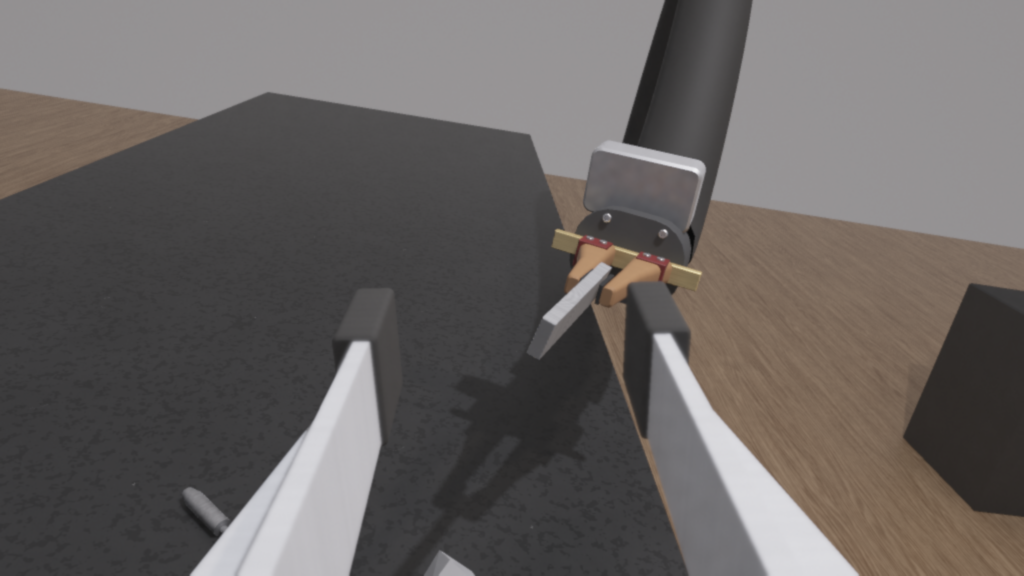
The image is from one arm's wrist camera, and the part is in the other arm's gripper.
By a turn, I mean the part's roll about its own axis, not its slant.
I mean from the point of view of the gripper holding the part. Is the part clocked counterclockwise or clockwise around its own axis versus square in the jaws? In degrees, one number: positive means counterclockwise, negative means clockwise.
11
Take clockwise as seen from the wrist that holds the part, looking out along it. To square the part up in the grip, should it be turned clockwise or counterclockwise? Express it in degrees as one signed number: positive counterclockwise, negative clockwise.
-11
